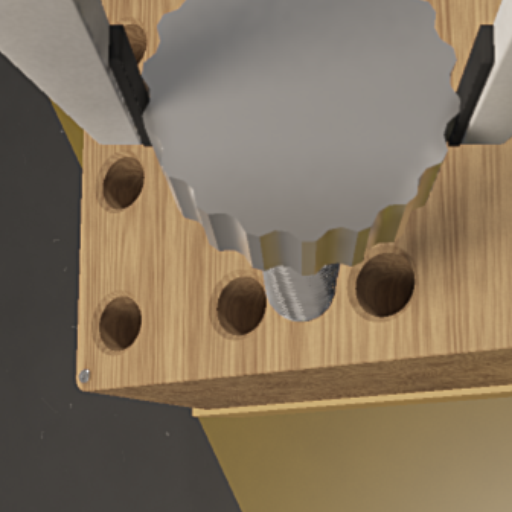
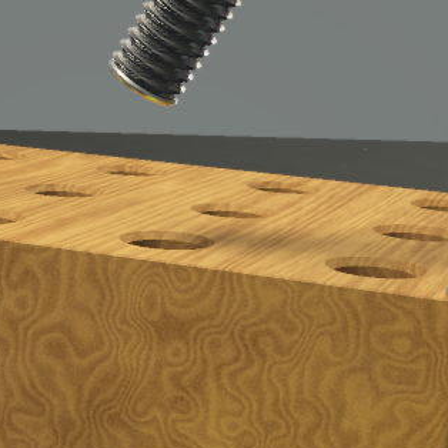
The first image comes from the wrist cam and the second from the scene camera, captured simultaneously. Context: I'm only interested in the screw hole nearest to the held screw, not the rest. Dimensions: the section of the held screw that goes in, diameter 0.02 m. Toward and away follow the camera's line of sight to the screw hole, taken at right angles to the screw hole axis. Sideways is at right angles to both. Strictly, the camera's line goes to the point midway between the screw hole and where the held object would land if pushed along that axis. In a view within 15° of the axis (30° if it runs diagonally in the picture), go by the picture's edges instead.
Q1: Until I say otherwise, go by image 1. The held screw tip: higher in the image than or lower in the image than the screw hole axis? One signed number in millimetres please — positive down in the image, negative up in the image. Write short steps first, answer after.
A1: Tip at [301, 289], screw hole at [381, 283]
Gap along the axis ≈ 39.8 mm
Pushed straight in, it lands at [365, 314]
Its miss has a component of 34.5 px down in the image
Scale that way ≈ 3.19 px/mm
Offset = 34.5 / 3.19 = 10.8 mm
Final answer: 10.8

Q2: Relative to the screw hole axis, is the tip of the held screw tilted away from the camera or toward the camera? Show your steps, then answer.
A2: Tip at [301, 289]
50 mm back along its center line: [300, 237]
If it were straight, that would be at [192, 247]
The difference has a component of 77.7 px toward the camera
At about 3.43 px/mm, that's 77.7 / 3.43 = 22.7 mm
Its rear end leans asin(22.7 / 50) = 27° that way, so its tip points away from the camera
Final answer: Away

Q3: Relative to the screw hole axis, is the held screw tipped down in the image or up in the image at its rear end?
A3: Up
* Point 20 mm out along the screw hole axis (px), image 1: [352, 269]
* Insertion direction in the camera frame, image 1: [0.51, 0.14, 0.85]
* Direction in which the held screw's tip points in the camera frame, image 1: [0.00, 0.17, 0.99]
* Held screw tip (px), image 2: [141, 84]
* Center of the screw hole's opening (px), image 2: [166, 240]
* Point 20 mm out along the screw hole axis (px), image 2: [171, 163]
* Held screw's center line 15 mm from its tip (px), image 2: [173, 33]
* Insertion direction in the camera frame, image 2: [-0.05, 0.96, 0.27]
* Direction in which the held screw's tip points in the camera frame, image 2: [-0.52, 0.75, 0.42]
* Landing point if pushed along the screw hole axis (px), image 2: [132, 242]
